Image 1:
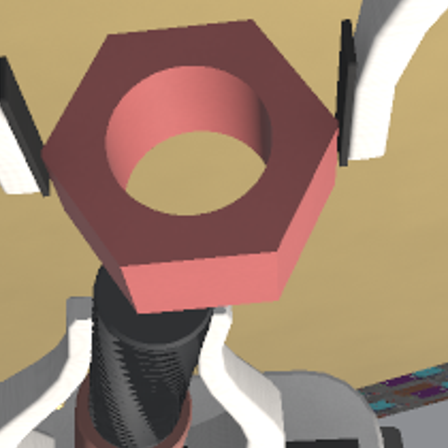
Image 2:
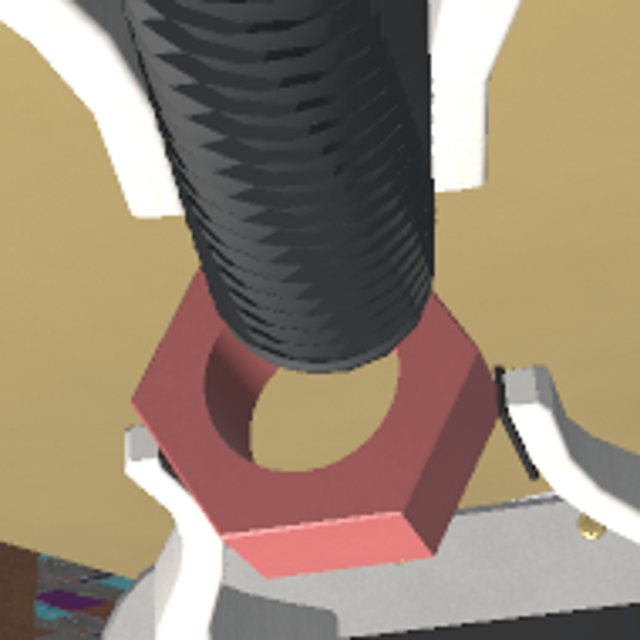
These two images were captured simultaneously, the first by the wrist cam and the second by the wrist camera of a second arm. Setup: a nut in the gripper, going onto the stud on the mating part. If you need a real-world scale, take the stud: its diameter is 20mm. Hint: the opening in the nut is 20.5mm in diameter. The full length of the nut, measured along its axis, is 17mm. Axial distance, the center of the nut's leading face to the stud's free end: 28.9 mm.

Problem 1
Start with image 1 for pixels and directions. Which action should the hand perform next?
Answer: Tilt the nut's back end 10° to the right and 3° away from the viewer, pivoting on its leading end. Move the nut 3.5 mm to the left and 3.0 mm toward the viewer. Then guide it straight on.
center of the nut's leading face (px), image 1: (199, 198)
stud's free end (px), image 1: (155, 290)
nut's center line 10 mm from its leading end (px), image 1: (193, 164)
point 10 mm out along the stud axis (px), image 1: (159, 266)
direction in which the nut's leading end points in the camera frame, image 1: [0.07, 0.33, 0.94]
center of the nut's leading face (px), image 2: (300, 375)
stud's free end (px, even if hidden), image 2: (322, 272)
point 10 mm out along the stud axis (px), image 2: (330, 317)
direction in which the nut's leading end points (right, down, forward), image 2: [-0.25, -0.36, -0.90]
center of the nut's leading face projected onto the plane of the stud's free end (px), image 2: (273, 256)
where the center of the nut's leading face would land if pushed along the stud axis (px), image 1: (180, 278)
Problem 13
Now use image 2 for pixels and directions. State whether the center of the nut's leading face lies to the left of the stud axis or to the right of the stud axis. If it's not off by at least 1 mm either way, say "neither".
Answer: left
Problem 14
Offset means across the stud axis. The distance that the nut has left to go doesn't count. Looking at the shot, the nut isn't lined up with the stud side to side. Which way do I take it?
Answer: Right
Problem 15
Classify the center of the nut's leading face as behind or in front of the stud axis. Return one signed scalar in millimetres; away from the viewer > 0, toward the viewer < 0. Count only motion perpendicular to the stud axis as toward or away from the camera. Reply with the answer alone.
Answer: 2.5
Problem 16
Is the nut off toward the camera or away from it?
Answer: away
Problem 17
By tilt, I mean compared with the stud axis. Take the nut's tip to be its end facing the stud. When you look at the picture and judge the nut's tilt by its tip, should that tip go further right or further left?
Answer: The tip should go further right.
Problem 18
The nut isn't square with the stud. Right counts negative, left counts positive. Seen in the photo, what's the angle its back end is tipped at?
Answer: -10°
